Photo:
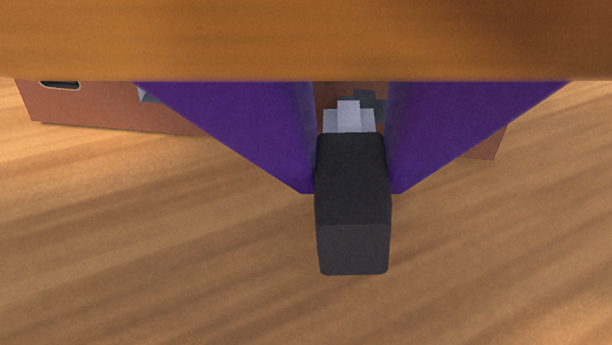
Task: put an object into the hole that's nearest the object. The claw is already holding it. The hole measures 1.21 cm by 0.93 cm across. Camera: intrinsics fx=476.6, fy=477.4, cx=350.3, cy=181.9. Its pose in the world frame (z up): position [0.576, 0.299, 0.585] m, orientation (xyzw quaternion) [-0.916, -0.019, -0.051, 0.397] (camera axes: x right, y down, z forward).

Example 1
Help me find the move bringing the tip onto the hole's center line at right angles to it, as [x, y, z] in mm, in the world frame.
[3.5, 0.0, -0.2]
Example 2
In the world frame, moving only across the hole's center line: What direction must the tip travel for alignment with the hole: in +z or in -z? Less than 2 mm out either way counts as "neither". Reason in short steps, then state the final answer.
Move right ≈ 3.4 mm, along [0.99, -0.01, 0.13]
Move away from the camera ≈ 0.6 mm, along [0.13, 0.00, -0.99]
z: 3.4 × 0.13 + 0.6 × -0.99 = -0.2 mm
So: neither
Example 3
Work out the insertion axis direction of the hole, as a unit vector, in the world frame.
[0.01, 1.00, 0.00]
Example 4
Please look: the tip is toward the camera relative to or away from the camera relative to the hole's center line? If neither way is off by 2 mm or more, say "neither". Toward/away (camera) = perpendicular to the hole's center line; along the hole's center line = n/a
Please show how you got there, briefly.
Tip at [348, 120], hole at [362, 109]
Gap along the axis ≈ 5.0 mm
Pushed straight in, it lands at [348, 108]
Its miss has a component of 2.1 px toward the camera
Scale that way ≈ 3.4 px/mm
Offset = 2.1 / 3.4 = 0.6 mm
So: neither
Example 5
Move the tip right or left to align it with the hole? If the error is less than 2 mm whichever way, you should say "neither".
right
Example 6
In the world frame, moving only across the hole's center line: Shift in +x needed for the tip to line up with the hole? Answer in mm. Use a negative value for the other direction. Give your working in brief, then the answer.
Move right ≈ 3.4 mm, along [0.99, -0.01, 0.13]
Move away from the camera ≈ 0.6 mm, along [0.13, 0.00, -0.99]
x: 3.4 × 0.99 + 0.6 × 0.13 = 3.4 mm
So: 3.4
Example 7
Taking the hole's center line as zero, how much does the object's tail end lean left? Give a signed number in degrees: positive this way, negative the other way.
-2
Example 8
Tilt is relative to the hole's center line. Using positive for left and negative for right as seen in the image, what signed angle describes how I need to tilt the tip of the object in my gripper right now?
-2°
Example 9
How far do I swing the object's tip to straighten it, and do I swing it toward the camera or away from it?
2°, toward the camera
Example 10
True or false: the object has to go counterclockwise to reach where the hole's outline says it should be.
False.
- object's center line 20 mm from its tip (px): [350, 174]
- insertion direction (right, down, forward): [0.00, -0.68, 0.73]
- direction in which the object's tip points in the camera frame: [-0.03, -0.65, 0.76]
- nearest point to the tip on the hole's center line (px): [362, 122]
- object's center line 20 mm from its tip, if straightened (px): [348, 177]
